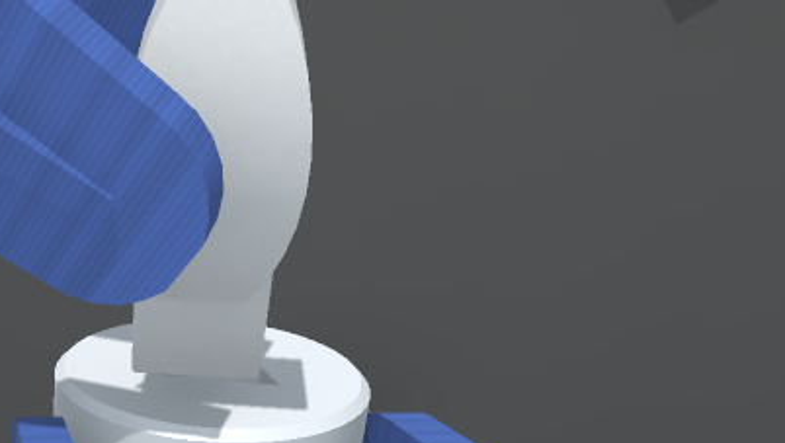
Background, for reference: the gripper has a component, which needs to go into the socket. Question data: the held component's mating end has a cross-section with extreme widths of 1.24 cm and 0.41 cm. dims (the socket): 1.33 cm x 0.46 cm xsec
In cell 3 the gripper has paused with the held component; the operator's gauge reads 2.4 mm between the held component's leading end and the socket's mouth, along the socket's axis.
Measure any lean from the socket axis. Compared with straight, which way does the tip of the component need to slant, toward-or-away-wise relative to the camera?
Toward the camera
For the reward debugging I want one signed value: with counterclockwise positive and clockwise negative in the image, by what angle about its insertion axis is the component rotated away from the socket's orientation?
4°
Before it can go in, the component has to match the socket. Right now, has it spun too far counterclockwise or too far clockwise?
counterclockwise
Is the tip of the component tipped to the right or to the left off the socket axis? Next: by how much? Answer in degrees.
0°
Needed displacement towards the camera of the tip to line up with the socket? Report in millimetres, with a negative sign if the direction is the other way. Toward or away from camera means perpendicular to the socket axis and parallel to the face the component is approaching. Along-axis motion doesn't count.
-4.8
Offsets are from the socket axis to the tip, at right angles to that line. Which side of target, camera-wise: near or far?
Near.
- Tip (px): [194, 364]
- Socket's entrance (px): [217, 371]
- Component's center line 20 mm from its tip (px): [210, 177]
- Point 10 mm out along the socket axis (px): [226, 279]
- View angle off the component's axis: 55°
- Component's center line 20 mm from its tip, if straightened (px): [214, 161]
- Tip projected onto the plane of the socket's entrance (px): [192, 386]
